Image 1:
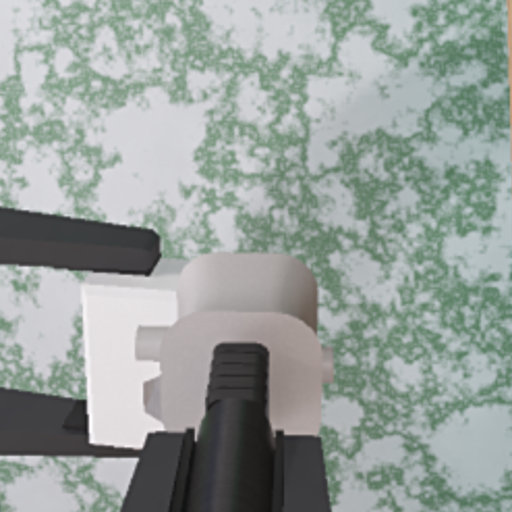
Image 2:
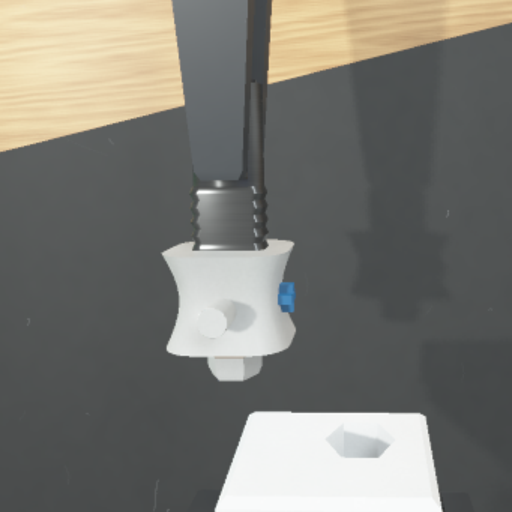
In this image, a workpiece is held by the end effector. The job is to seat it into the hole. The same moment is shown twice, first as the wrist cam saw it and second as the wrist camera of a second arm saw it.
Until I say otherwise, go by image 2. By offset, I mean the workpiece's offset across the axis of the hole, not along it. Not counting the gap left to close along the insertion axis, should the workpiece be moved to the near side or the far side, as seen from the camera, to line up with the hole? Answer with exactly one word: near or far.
near
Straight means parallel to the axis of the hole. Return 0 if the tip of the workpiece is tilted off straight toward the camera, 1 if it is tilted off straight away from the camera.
0
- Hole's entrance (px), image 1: [171, 400]
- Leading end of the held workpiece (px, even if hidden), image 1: [249, 296]
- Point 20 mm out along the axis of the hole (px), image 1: [146, 463]
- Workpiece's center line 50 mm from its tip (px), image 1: [233, 472]
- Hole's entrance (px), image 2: [360, 439]
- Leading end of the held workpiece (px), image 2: [235, 373]
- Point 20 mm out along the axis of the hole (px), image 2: [360, 349]
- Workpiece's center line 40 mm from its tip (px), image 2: [229, 204]
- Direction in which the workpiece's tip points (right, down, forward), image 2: [0.01, 0.99, 0.12]
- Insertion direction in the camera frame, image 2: [0.01, 0.97, 0.23]
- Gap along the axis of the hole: 5.6 mm
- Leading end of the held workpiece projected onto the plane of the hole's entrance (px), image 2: [236, 395]
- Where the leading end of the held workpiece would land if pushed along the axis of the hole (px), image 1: [253, 283]
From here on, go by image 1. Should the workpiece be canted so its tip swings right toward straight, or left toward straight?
Right
